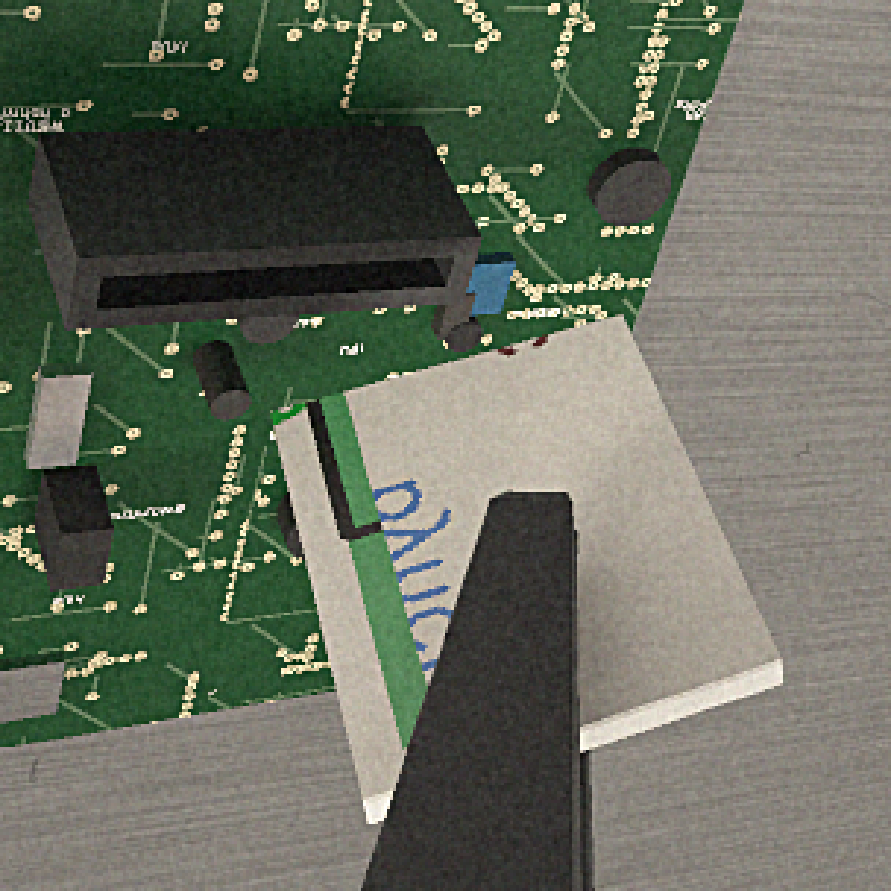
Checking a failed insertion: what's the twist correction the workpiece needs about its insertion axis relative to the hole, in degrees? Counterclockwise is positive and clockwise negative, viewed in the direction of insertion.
-20°

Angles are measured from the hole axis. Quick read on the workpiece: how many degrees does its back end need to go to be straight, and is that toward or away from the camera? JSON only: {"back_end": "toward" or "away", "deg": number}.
{"back_end": "away", "deg": 5}

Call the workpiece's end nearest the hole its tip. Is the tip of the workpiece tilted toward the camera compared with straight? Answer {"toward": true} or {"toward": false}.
{"toward": false}

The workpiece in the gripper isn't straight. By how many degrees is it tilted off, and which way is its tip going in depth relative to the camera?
5°, tip away from the camera

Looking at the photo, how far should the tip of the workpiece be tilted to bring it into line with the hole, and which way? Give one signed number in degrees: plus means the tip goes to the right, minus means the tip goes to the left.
-5°

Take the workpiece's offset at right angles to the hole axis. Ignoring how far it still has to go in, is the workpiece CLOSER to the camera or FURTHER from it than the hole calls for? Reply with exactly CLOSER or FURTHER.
FURTHER

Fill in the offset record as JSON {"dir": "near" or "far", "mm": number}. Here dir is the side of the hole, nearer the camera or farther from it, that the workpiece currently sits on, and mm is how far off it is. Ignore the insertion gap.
{"dir": "far", "mm": 3}

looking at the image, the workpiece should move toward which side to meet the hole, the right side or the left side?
the left side

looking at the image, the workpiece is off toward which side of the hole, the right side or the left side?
the right side

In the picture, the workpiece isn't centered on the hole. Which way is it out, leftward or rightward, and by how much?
Rightward, 8 mm
